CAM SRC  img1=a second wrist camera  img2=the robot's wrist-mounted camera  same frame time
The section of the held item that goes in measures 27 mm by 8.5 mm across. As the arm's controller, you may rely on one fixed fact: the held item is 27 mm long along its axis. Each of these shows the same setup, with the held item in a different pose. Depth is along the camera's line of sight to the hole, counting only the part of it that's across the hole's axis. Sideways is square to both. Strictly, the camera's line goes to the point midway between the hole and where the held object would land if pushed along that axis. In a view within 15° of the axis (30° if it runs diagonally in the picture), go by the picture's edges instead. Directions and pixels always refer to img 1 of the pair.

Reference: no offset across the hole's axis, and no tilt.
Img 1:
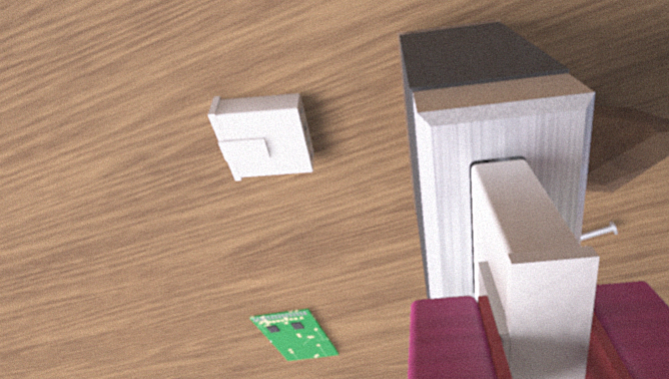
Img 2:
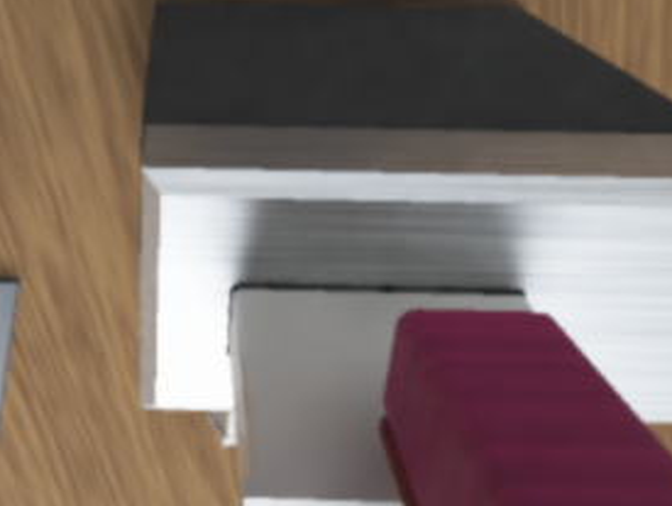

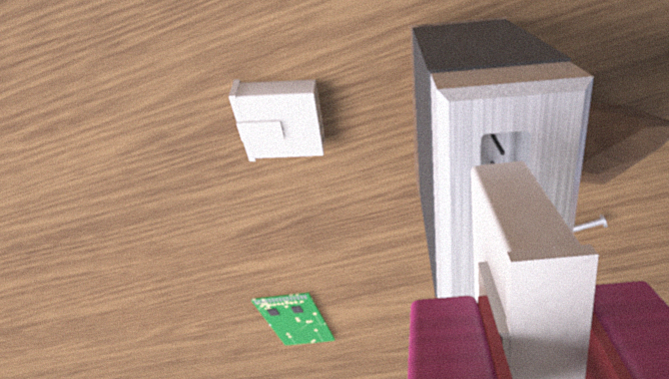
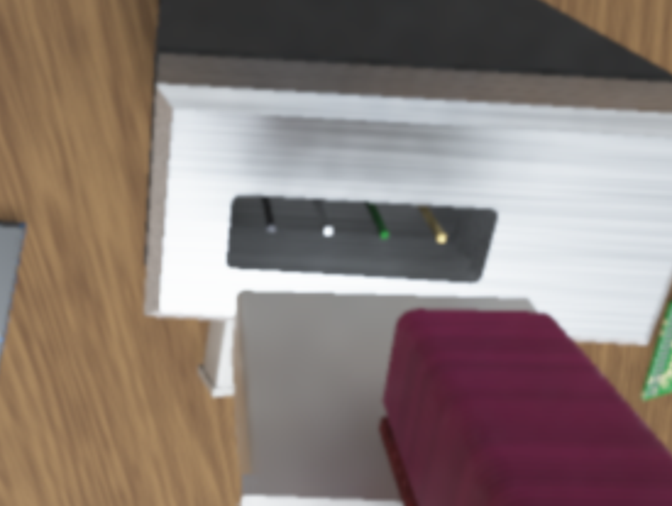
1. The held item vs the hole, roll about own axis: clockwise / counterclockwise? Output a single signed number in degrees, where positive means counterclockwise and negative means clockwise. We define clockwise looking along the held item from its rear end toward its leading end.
2
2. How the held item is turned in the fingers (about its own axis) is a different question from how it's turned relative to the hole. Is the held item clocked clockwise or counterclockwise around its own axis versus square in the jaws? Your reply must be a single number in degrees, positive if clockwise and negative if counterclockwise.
0
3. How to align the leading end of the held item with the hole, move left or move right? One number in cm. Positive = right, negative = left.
0.3
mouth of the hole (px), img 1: [502, 199]
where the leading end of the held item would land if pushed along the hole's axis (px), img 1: [484, 201]
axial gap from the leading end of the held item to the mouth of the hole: 1.2 cm

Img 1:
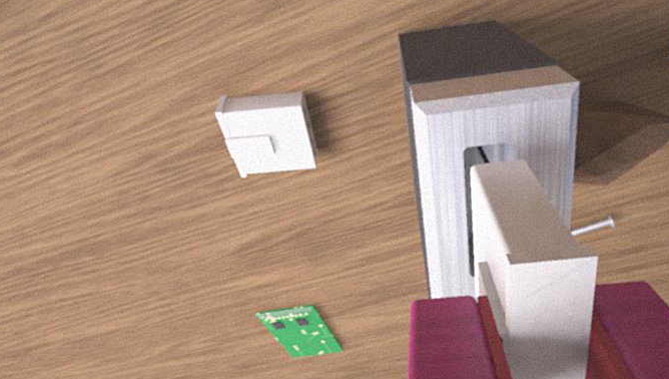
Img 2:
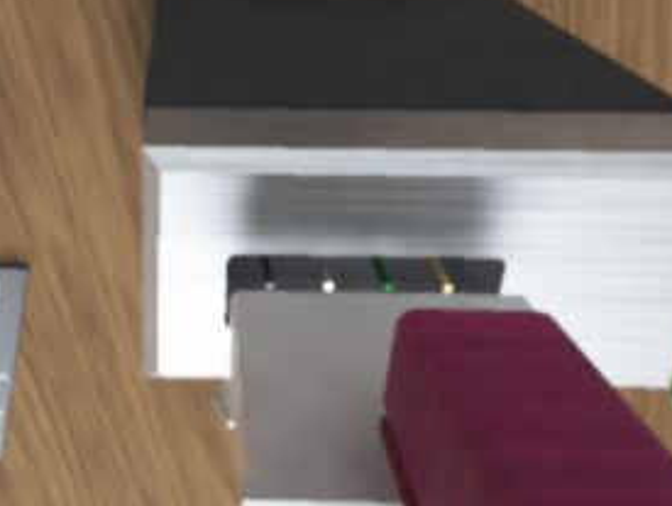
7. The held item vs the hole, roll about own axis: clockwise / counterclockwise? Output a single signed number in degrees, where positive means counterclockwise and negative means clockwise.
0
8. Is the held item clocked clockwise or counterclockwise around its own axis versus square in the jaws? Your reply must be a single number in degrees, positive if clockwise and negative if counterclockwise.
-1
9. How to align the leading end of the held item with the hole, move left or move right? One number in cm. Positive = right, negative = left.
0.0
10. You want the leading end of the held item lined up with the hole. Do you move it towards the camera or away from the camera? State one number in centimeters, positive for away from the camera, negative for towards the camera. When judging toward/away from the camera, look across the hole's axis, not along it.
0.0
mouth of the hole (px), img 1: [491, 214]
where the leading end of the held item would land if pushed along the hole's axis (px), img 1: [491, 214]
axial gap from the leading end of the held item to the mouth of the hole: 0.6 cm

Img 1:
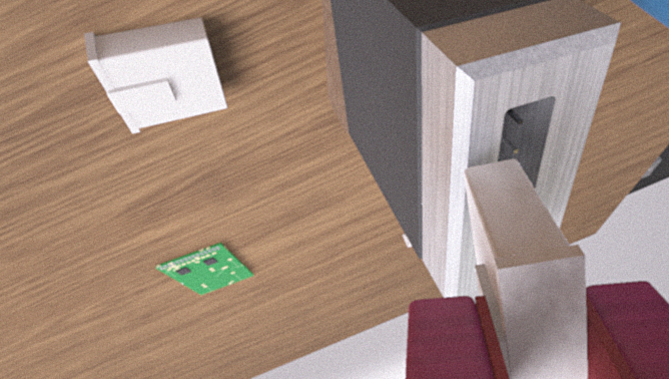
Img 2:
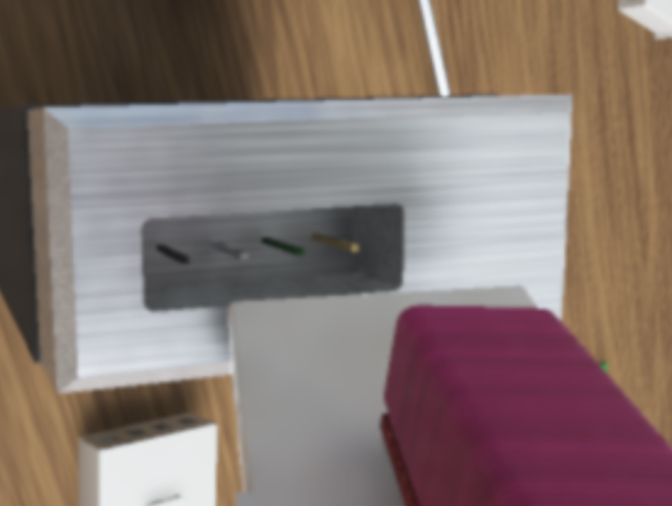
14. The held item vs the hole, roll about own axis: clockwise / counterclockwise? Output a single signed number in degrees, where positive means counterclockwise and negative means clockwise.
5
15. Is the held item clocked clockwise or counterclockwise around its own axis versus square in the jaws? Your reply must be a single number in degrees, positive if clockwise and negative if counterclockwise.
-5
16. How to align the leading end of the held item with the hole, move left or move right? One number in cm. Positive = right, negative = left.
0.9
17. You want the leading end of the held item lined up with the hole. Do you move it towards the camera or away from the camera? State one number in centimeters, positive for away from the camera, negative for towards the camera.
-0.2
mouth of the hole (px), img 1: [518, 170]
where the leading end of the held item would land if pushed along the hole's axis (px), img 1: [480, 209]
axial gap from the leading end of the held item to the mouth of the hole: 0.6 cm
